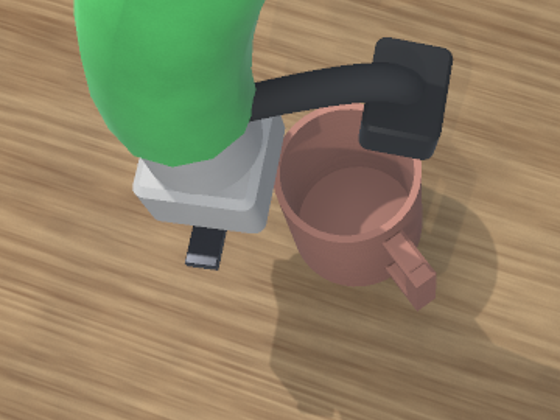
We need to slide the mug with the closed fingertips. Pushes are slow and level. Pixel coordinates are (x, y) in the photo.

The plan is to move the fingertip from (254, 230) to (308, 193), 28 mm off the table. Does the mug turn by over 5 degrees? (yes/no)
yes
